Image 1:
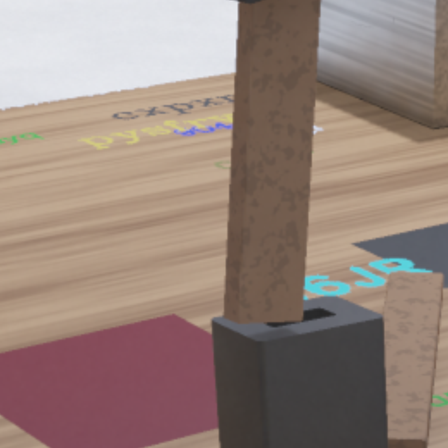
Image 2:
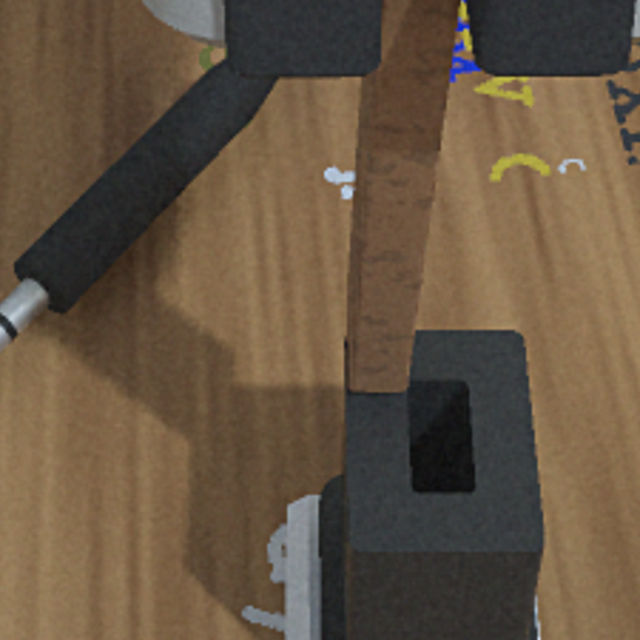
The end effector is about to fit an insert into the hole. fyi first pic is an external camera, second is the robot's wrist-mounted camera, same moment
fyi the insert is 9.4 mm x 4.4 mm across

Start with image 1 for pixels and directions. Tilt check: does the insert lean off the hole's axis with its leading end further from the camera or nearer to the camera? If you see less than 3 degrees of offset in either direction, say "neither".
nearer

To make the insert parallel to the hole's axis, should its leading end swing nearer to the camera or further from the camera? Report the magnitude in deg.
4.8 degrees further

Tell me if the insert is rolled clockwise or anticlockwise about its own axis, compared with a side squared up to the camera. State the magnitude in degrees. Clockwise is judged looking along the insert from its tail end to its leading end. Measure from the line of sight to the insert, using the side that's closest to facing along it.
29.7 degrees anticlockwise
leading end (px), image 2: [376, 334]

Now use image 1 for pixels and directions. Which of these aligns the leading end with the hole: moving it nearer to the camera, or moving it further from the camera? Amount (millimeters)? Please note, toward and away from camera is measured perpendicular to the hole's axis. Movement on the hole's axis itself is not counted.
7.5 mm further

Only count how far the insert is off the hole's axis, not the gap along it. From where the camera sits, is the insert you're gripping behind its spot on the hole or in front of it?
In front
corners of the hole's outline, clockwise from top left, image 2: [406, 379], [467, 379], [476, 494], [411, 494]
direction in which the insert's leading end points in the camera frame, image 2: [0.00, 0.58, 0.81]
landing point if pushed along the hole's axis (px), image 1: [264, 335]
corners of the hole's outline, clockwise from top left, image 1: [255, 320], [320, 307], [338, 314], [273, 328]
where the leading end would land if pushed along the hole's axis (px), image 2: [375, 351]
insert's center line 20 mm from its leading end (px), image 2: [391, 192]
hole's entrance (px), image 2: [440, 435]

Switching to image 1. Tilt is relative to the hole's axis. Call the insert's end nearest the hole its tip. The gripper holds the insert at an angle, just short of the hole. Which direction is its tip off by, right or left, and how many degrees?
Left, 6.2 degrees

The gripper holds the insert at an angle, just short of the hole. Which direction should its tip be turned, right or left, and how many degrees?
Right, 6.2 degrees
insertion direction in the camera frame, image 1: [0.02, 0.93, 0.37]
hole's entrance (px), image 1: [297, 317]
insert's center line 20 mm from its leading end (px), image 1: [271, 159]
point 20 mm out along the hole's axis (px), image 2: [455, 267]
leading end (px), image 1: [263, 318]

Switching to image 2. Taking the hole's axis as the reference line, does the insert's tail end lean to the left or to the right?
right

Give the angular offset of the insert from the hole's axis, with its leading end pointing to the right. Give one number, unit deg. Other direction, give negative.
-2.0
